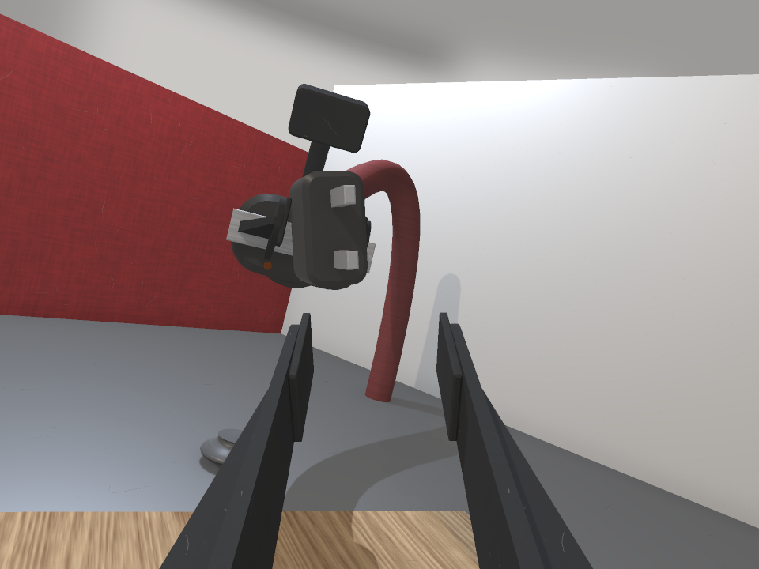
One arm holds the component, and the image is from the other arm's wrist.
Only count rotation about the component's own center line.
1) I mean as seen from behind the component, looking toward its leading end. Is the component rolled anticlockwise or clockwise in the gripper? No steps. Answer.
clockwise

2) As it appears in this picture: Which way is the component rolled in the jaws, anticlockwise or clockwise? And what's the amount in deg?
anticlockwise, 16.4°
